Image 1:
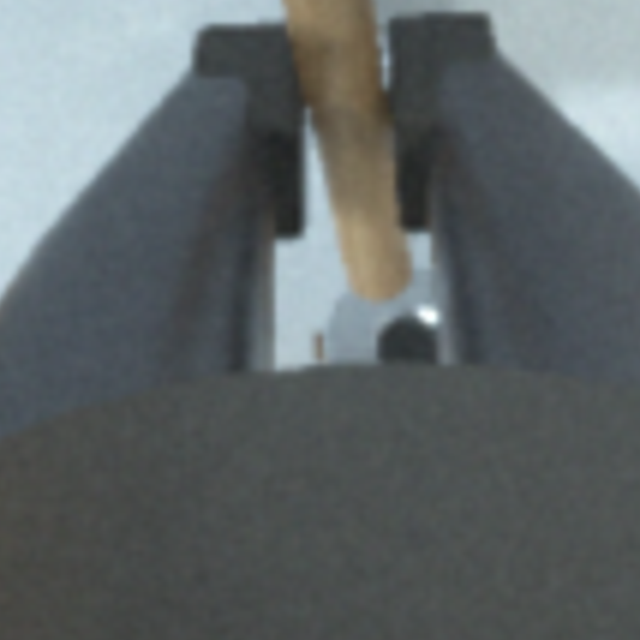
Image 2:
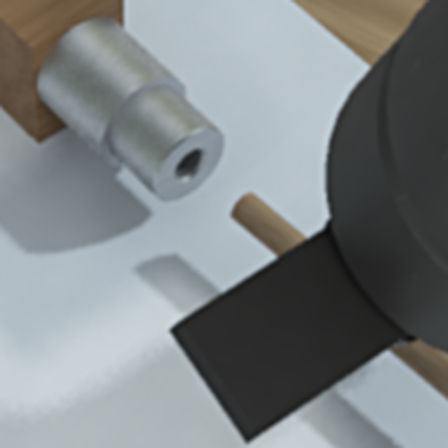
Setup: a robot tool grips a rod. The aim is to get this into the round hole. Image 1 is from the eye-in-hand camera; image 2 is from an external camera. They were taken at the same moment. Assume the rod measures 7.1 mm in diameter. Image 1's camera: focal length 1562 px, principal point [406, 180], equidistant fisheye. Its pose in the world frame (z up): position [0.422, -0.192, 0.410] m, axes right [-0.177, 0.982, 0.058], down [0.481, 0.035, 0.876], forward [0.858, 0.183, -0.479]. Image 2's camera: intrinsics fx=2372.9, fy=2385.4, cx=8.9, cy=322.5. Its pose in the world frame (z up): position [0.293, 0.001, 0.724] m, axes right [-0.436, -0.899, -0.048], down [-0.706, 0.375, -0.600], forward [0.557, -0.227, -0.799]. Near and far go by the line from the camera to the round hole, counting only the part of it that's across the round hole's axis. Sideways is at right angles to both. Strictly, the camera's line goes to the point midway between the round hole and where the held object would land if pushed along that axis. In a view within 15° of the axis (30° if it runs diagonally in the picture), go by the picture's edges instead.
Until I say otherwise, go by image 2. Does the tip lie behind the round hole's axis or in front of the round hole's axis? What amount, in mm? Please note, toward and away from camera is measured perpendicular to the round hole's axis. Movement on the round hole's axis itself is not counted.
Behind, 4 mm
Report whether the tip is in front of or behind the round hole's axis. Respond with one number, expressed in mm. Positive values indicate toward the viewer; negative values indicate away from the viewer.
-4
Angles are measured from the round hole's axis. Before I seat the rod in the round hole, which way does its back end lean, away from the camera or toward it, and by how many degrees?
Away from the camera, by 2 degrees.
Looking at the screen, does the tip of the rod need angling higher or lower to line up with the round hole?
Higher
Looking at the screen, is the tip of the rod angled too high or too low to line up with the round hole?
Too low
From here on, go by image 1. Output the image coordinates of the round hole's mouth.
[410, 343]
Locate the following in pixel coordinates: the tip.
[379, 270]
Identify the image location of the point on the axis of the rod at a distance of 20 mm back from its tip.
[361, 178]
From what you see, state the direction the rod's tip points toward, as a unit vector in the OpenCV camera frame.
[0.07, 0.48, 0.88]
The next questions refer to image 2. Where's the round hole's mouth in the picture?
[190, 165]
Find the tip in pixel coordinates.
[242, 206]
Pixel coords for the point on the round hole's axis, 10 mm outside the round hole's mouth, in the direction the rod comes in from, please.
[220, 193]
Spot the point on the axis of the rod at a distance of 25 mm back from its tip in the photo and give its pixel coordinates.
[327, 276]
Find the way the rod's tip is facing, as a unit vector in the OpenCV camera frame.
[-0.64, -0.59, 0.49]
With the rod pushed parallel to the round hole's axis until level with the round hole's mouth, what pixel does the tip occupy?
[201, 167]
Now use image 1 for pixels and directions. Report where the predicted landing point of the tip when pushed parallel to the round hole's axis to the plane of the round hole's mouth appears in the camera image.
[382, 322]
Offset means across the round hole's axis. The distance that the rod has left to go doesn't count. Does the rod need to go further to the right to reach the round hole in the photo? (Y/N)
Y
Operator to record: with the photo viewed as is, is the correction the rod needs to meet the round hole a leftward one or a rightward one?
Rightward
